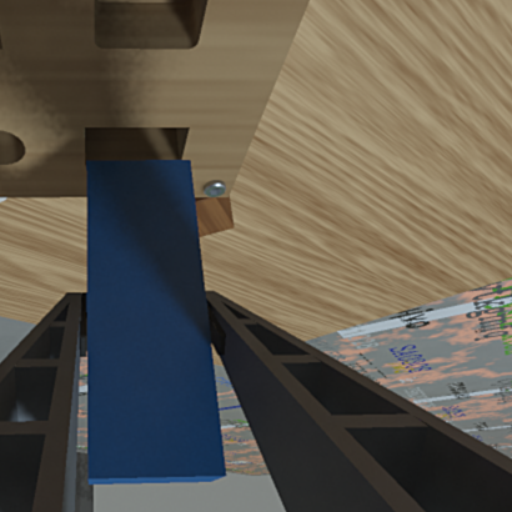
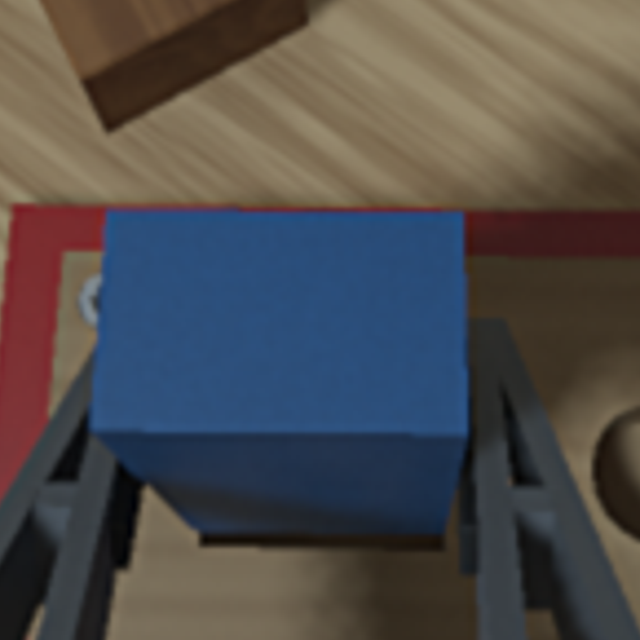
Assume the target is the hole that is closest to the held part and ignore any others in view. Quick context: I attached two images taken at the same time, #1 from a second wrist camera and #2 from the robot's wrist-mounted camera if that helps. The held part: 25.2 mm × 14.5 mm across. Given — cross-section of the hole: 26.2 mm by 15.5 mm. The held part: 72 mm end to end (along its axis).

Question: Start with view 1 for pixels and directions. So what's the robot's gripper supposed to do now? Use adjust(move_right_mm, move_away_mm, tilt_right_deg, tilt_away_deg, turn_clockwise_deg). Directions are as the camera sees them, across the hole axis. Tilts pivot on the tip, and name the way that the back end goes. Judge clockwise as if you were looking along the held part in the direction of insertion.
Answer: adjust(0.0, -0.3, 0, 0, 0)
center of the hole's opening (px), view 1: (134, 148)
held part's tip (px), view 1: (136, 178)
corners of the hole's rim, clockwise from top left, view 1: (84, 127), (189, 127), (180, 166), (85, 166)
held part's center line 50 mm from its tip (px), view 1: (147, 371)
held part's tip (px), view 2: (320, 454)
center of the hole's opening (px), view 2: (323, 469)
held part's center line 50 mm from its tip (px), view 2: (296, 372)
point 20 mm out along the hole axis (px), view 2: (316, 443)
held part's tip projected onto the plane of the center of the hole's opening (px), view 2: (323, 466)
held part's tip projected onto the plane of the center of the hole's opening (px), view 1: (134, 148)
